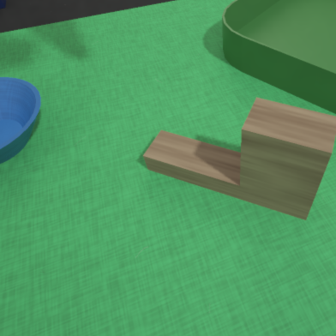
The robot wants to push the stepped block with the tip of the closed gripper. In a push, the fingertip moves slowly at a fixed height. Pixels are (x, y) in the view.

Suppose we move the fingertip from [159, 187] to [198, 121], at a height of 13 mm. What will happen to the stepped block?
It slides, and turns clockwise by about 40° (seen from above).
